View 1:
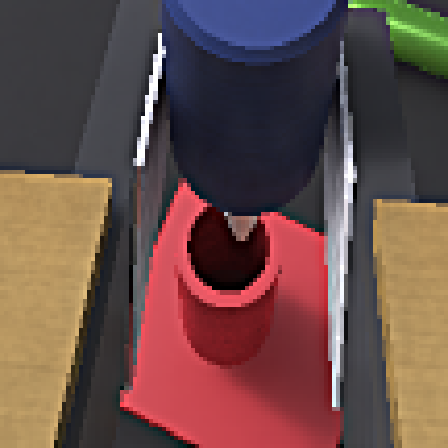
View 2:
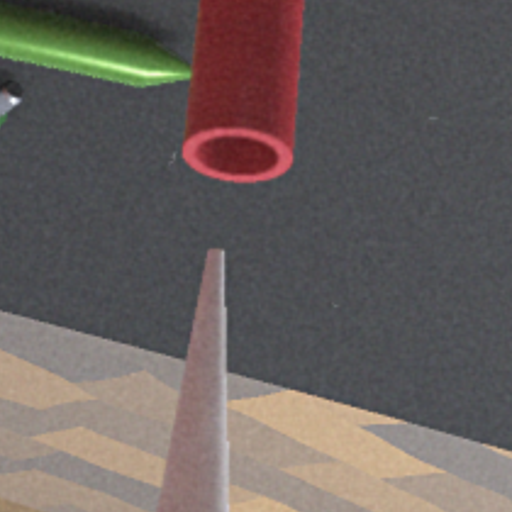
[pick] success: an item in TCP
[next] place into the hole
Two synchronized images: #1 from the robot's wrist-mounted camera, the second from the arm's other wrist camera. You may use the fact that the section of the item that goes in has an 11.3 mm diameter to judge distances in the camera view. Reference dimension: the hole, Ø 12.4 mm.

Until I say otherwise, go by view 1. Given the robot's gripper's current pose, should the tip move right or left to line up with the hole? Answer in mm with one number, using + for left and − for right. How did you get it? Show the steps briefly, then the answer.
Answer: Tip at [241, 231], hole at [228, 246]
Gap along the axis ≈ 16.4 mm
Pushed straight in, it lands at [239, 257]
Its miss has a component of 11.4 px right
Scale that way ≈ 6.69 px/mm
Offset = 11.4 / 6.69 = 1.7 mm
=> 1.7
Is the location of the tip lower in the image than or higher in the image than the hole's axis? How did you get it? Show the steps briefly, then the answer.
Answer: Tip at [241, 231], hole at [228, 246]
Gap along the axis ≈ 16.4 mm
Pushed straight in, it lands at [239, 257]
Its miss has a component of 11.3 px toward the bottom of the picture
Scale that way ≈ 7.52 px/mm
Offset = 11.3 / 7.52 = 1.5 mm
=> lower
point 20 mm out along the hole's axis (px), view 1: [229, 212]
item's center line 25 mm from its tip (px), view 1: [243, 184]
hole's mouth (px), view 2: [237, 156]
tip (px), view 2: [216, 251]
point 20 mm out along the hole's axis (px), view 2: [226, 280]
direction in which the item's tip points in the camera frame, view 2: [0.07, -0.97, 0.25]
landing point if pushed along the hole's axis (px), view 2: [225, 150]
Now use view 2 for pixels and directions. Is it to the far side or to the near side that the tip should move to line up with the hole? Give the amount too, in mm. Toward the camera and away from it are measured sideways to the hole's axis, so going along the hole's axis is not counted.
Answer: 1.4 mm to the far side
